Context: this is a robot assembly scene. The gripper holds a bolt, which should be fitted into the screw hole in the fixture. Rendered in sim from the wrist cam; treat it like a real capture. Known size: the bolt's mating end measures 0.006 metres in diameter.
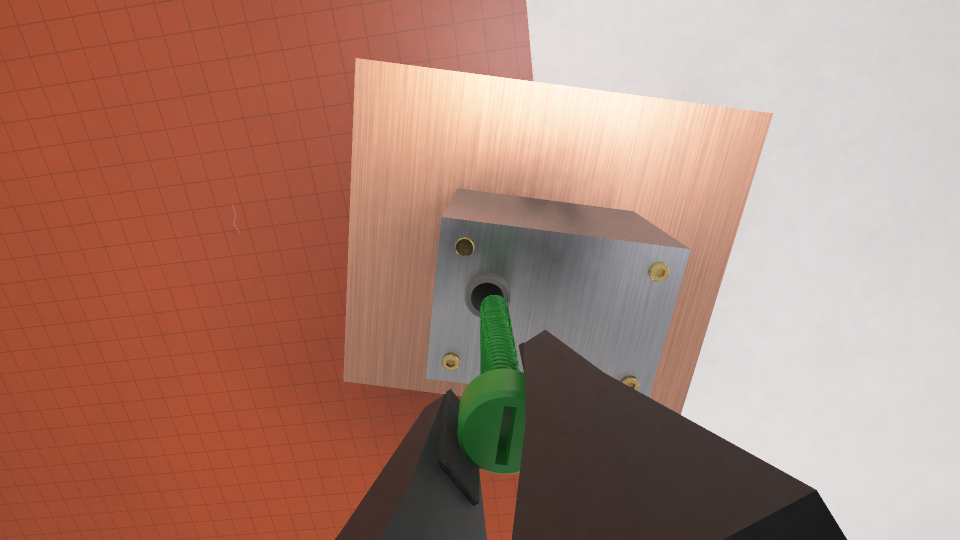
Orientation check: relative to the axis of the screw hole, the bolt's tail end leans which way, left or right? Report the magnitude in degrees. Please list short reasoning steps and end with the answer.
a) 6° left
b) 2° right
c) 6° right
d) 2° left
Tip at [494, 307]
30 mm back along its center line: [500, 373]
If it were straight, that would be at [493, 384]
The difference has a component of 6.4 px right
At about 6.68 px/mm, that's 6.4 / 6.68 = 1.0 mm
Its tail end leans asin(1.0 / 30) = 2° that way, so its tip points left
Answer: b

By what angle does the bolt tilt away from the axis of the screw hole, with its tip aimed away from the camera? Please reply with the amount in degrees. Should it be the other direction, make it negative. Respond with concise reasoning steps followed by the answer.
If it were straight, the bolt would be seen about 23° from end-on
It's seen about 19° from end-on
Its tail end leans 23 - 19 = 4° closer to the camera, so its tip points farther from the camera
Answer: 4

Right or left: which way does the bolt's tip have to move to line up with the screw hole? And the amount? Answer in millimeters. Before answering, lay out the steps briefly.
Tip at [494, 307], screw hole at [487, 298]
Gap along the axis ≈ 0.3 mm
Pushed straight in, it lands at [494, 306]
Its miss has a component of 7.1 px right
Scale that way ≈ 4.72 px/mm
Offset = 7.1 / 4.72 = 1.5 mm
Answer: 1.5 mm left

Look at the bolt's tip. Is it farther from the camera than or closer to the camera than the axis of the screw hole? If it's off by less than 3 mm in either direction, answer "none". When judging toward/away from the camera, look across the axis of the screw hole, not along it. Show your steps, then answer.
Tip at [494, 307], screw hole at [487, 298]
Gap along the axis ≈ 0.3 mm
Pushed straight in, it lands at [494, 306]
Its miss has a component of 8.2 px farther from the camera
Scale that way ≈ 4.38 px/mm
Offset = 8.2 / 4.38 = 1.9 mm
Answer: none

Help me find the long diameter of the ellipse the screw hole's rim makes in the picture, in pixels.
33

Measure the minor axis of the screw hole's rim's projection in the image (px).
31

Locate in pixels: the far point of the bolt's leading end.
[493, 320]

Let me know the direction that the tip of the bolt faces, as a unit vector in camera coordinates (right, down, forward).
[0.00, -0.25, 0.97]
